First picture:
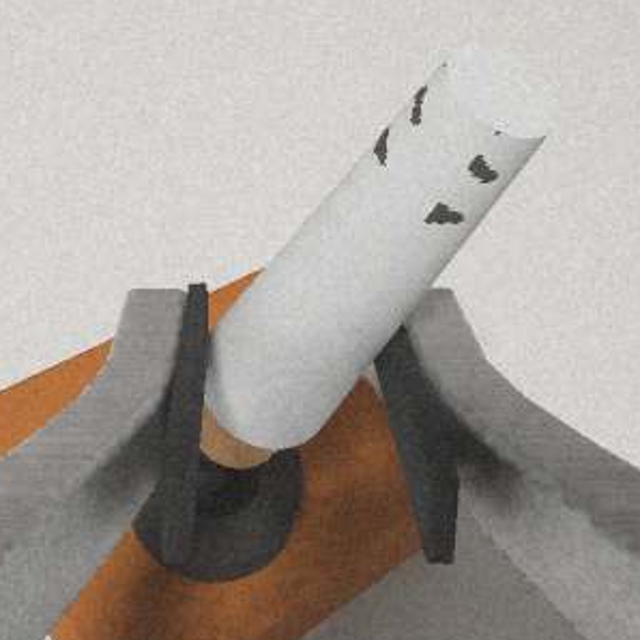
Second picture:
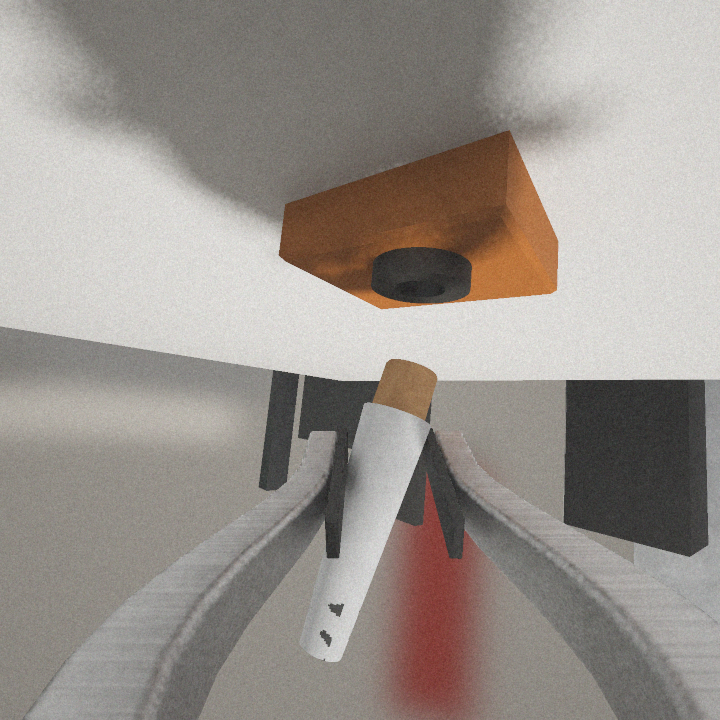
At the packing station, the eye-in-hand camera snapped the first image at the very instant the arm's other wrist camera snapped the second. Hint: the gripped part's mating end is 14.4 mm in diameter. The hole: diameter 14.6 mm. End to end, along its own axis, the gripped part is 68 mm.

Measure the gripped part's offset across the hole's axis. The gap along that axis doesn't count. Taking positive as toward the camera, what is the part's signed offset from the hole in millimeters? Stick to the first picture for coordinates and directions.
+4.6 mm
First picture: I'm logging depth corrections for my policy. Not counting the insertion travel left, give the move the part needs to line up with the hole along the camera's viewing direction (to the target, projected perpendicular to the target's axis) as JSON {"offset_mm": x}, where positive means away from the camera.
{"offset_mm": 4.6}
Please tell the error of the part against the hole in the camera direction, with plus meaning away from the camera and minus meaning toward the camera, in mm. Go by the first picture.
-4.6 mm
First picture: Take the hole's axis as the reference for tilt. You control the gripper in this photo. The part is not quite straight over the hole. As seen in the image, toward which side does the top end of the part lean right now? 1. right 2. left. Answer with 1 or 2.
1
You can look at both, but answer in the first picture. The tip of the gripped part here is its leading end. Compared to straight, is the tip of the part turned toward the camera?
No
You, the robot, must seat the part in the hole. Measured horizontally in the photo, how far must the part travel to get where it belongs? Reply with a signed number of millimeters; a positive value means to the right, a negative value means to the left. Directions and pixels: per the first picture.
-1.4 mm
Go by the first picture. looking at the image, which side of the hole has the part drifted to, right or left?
right
